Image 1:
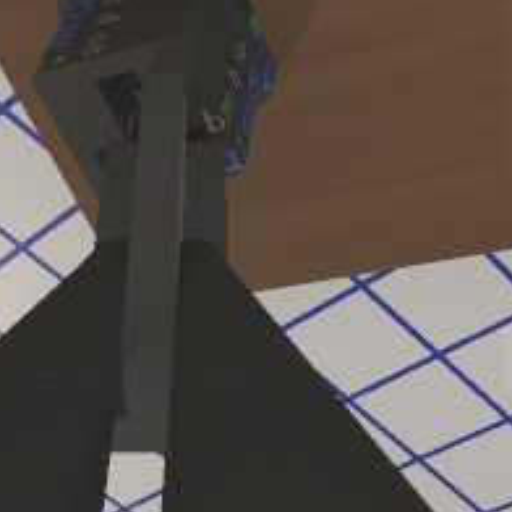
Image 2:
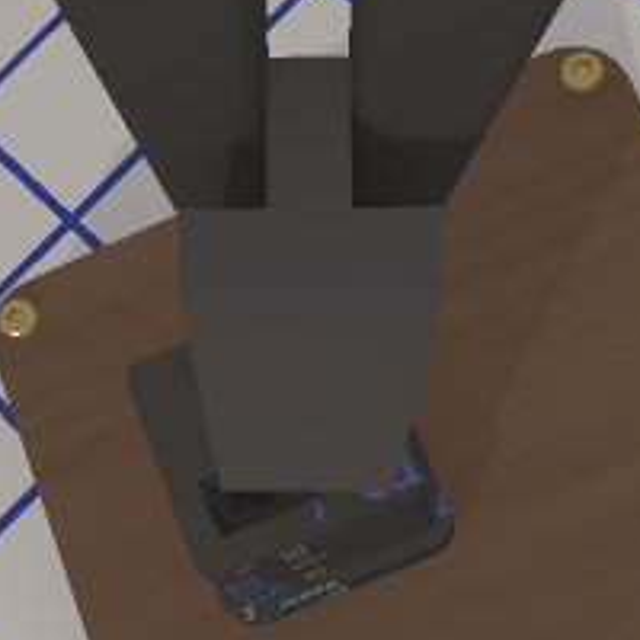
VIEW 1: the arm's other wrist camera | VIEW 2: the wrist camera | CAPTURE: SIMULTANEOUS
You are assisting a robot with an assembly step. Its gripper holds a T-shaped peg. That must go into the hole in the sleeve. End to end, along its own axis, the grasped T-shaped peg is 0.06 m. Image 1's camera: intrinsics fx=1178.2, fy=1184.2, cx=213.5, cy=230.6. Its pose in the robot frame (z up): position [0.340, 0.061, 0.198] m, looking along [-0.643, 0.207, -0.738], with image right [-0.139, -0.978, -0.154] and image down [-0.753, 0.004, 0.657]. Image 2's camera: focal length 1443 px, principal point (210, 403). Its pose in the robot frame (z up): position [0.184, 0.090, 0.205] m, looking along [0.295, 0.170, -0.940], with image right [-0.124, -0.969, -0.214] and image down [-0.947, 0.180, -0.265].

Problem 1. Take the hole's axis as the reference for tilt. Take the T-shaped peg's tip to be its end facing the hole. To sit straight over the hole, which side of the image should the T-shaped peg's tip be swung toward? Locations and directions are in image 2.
Right
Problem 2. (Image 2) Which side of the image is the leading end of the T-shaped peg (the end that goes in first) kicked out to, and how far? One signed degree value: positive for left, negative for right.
9°
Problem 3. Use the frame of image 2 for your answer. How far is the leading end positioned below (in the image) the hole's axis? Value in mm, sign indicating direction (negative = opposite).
-1.6
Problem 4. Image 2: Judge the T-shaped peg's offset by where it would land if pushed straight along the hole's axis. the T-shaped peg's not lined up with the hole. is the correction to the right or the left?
to the left
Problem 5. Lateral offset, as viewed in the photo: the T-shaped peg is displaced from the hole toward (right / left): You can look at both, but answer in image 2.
Right
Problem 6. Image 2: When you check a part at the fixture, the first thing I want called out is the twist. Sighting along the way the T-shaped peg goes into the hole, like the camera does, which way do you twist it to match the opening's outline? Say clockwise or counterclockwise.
counterclockwise
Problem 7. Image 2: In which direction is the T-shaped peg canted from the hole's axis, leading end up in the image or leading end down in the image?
Down
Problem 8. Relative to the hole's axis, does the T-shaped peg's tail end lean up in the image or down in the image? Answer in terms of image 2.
Up
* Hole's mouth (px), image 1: (139, 125)
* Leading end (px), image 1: (165, 125)
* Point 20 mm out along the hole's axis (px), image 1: (113, 203)
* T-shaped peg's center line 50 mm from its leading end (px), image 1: (153, 344)
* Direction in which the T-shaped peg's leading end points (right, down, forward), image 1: [0.00, -0.64, 0.77]
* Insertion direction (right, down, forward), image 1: [0.15, -0.66, 0.74]
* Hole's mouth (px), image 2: (269, 427)
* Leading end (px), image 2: (307, 408)
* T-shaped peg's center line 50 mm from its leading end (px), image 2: (308, 224)
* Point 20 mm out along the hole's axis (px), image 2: (235, 378)
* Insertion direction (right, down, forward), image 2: [0.21, 0.26, 0.94]
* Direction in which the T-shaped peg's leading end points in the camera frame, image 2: [0.06, 0.31, 0.95]
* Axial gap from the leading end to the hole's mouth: 1.5 mm
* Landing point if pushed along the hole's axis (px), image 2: (309, 411)
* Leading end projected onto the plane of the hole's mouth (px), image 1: (167, 119)
